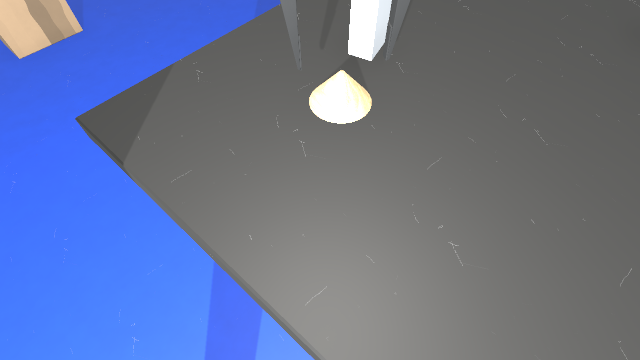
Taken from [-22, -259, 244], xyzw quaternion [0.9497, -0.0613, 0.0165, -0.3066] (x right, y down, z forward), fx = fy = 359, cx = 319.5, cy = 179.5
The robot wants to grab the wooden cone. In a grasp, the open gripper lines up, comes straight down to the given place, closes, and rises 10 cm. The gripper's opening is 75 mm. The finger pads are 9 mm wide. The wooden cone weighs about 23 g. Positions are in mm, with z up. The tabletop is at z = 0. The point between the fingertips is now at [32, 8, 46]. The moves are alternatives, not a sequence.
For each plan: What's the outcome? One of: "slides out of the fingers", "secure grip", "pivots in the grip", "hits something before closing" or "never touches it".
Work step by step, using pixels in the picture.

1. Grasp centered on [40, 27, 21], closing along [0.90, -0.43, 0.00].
Open fingertips: [310, 64] and [384, 79]
Their height above the table: 21 mm
Way in: clear.
Between the pads: nothing. They close 2 mm to the side of it.
Answer: never touches it

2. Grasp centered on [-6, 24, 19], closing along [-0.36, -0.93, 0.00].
Open fingertips: [289, 104] and [310, 55]
Their height above the table: 19 mm
Way in: clear.
Between the pads: nothing. They close 21 mm to the side of it.
Answer: never touches it
